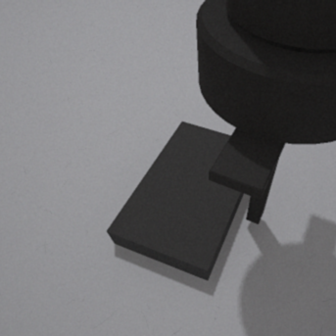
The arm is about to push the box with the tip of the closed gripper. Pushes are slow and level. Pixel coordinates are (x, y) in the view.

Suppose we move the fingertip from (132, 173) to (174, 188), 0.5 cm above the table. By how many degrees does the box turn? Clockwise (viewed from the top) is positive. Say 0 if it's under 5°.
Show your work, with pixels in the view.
In the view, it goes mostly right.
The center of mass is at (193, 190).
The push's line passes through the center of mass.
Pushing right, through the center of mass, slides it with almost no turn.
Answer: 0
